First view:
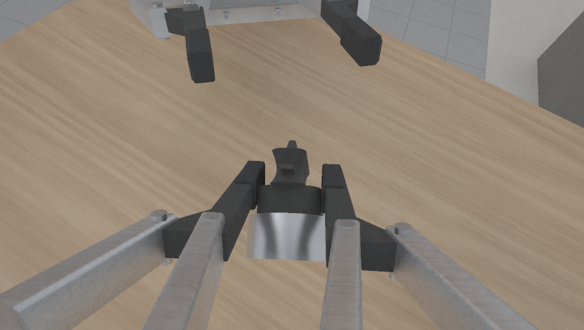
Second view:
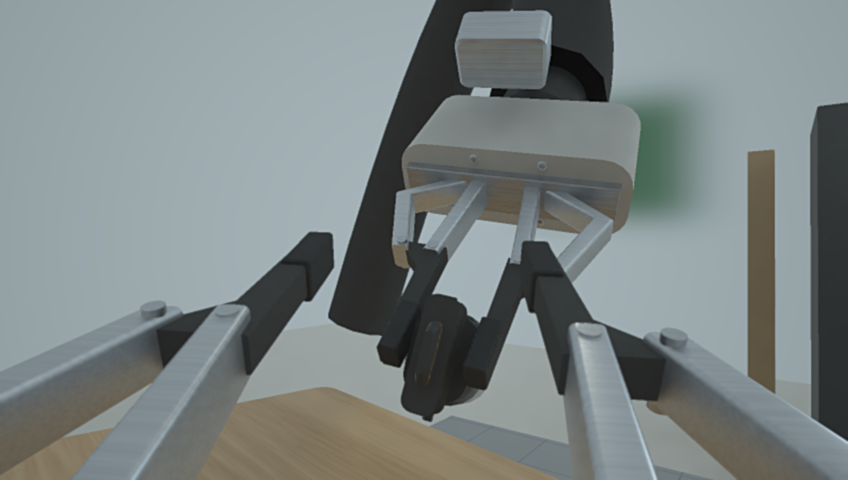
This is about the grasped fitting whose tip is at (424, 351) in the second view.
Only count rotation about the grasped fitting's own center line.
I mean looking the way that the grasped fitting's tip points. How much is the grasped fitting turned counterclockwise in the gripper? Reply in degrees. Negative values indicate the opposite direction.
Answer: 2
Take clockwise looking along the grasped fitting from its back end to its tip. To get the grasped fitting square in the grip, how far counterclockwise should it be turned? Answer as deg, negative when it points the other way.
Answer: -2
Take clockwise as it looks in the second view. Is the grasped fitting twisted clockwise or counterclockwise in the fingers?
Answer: Clockwise
